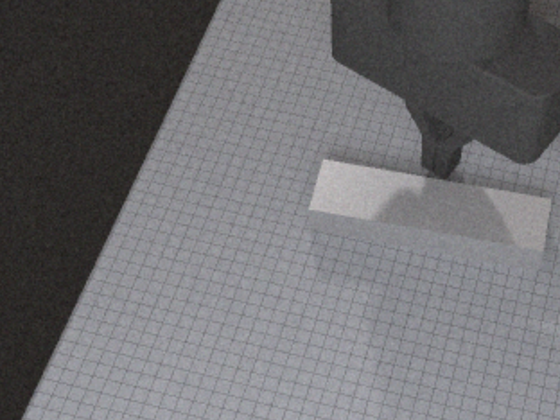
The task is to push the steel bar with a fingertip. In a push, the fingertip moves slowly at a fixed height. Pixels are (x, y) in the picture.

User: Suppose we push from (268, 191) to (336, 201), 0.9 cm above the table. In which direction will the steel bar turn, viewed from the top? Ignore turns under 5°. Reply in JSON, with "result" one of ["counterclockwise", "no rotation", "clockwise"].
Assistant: {"result": "no rotation"}
